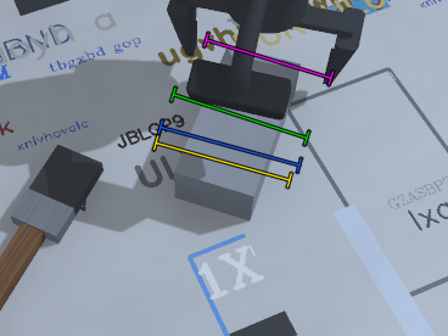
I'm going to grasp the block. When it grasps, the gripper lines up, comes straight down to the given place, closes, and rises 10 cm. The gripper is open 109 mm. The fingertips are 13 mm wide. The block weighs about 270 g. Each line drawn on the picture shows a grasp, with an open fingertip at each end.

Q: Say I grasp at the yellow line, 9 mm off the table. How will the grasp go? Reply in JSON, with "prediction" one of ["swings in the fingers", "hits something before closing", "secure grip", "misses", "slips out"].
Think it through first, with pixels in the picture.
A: Open fingertips: (155, 142) and (289, 180)
Way in: clear.
The fingers overlap it by 30 mm from their tips.
Width at the pads: 61 mm
Once gripped, the pads press on it head-on.
Weight: about 270 g
Center of mass: (238, 129), 25 mm horizontally from the middle of where it's gripped
The pads can hold that.
Answer: {"prediction": "secure grip"}
